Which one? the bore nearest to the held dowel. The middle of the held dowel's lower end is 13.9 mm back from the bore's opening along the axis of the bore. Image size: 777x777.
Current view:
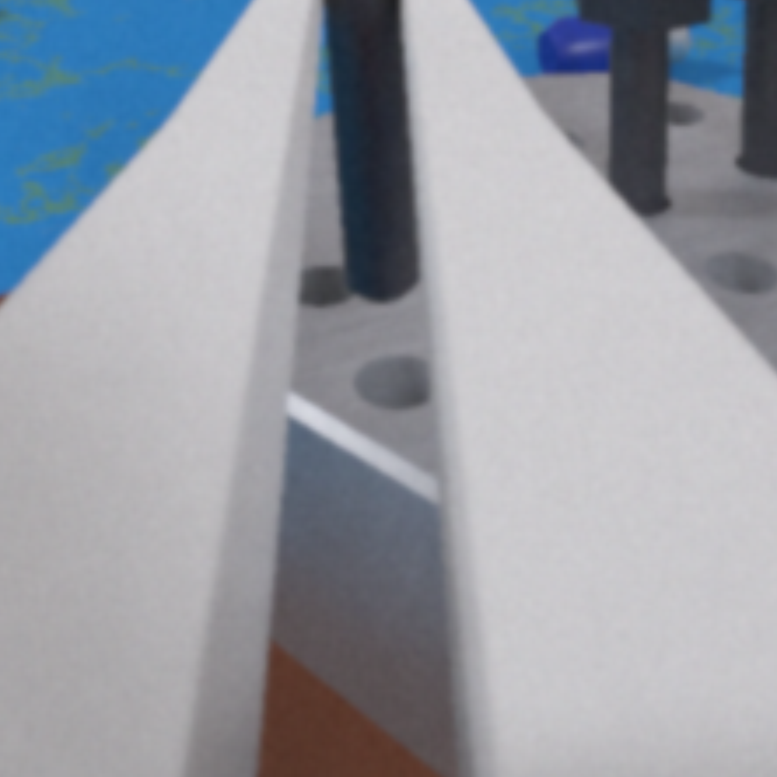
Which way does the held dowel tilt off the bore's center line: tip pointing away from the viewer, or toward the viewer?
away
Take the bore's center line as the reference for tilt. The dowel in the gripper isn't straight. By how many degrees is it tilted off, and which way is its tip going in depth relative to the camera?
2.8°, tip away from the camera
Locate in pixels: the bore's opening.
x=397, y=381
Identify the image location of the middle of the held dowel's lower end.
x=383, y=289
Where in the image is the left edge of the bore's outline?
x=353, y=382
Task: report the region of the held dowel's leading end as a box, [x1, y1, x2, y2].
[359, 275, 408, 304]
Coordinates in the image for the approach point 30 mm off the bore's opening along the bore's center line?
x=394, y=178
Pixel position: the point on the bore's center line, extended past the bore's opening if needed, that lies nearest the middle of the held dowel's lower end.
x=395, y=288
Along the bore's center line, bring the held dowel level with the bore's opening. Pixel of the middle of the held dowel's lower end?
x=385, y=382
